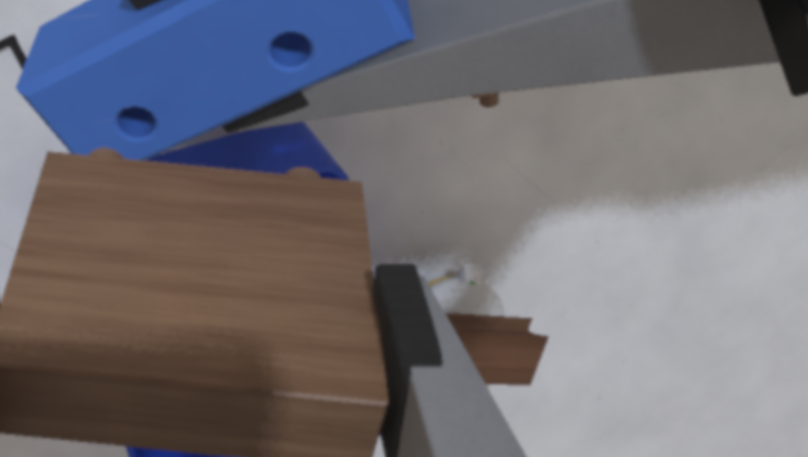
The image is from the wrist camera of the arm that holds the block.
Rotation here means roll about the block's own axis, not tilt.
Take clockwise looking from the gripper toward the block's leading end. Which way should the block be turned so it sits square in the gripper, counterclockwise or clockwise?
counterclockwise
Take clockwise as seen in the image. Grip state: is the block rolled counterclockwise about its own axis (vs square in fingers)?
no
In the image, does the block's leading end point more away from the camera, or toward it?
away
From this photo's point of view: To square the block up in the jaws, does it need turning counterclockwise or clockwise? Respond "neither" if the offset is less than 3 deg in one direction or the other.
counterclockwise
